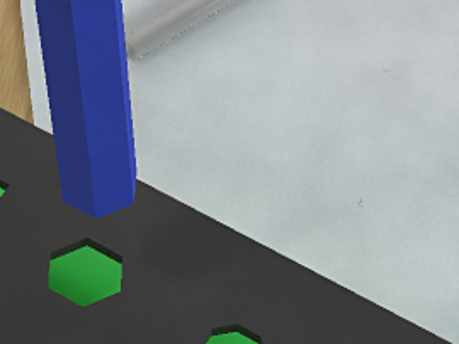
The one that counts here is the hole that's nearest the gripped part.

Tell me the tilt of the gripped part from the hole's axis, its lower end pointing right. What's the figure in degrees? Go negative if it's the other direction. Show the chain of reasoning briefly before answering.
Lower end at (99, 186)
50 mm back along its center line: (82, 32)
If it were straight, that would be at (105, 40)
The difference has a component of 23.2 px left
At about 4.87 px/mm, that's 23.2 / 4.87 = 4.8 mm
Its tail end leans asin(4.8 / 50) = 6° that way, so its lower end points right
Answer: 6

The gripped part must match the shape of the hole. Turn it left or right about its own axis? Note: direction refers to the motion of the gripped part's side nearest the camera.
right

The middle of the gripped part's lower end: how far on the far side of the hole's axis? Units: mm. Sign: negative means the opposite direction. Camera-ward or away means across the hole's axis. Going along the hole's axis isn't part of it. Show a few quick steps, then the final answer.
Lower end at (99, 186), hole at (85, 271)
Gap along the axis ≈ 36.9 mm
Pushed straight in, it lands at (96, 277)
Its miss has a component of 5.7 px towards the camera
Scale that way ≈ 3.42 px/mm
Offset = 5.7 / 3.42 = 1.7 mm
Answer: -1.7

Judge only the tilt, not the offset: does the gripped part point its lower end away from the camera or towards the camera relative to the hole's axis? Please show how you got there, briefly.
Lower end at (99, 186)
50 mm back along its center line: (82, 32)
If it were straight, that would be at (105, 40)
The difference has a component of 8.9 px away from the camera
At about 3.68 px/mm, that's 8.9 / 3.68 = 2.4 mm
Its tail end leans asin(2.4 / 50) = 3° that way, so its lower end points towards the camera
Answer: towards
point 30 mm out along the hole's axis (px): (87, 198)
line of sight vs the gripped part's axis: 40°
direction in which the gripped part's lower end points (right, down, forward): [0.08, 0.63, 0.77]
